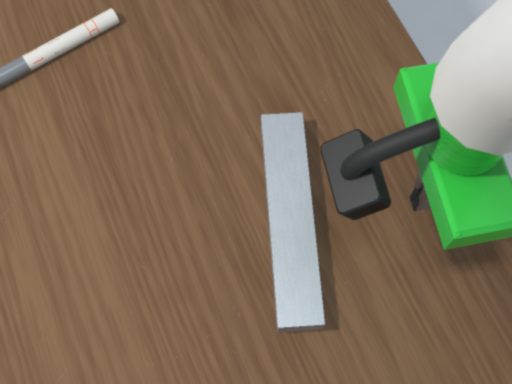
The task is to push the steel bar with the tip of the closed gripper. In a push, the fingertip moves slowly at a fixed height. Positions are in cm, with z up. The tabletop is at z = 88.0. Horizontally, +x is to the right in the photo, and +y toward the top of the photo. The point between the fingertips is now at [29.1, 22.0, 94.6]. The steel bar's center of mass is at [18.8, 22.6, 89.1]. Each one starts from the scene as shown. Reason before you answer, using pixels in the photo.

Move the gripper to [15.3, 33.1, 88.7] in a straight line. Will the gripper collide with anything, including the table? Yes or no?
Path of the gripper's tip: [421, 202] to [251, 115]
Height above the table: 6.6 cm to 0.7 cm
After 13.7 cm, a finger hits the steel bar at [280, 132].
Answer: Yes

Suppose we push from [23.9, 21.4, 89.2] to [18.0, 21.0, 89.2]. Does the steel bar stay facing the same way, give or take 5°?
Center of mass: [290, 217]
Path: [348, 230] to [281, 234]
Looking along the push, its line passes 1.5 cm left of the center of mass.
Pushing on the left turns it clockwise.
Answer: No.

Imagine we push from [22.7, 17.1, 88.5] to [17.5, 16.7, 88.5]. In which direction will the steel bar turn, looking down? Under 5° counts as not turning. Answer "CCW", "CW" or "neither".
Center of mass: [290, 217]
Path: [336, 280] to [277, 284]
Looking along the push, its line passes 5.8 cm left of the center of mass.
Pushing on the left turns it clockwise.
Answer: CW
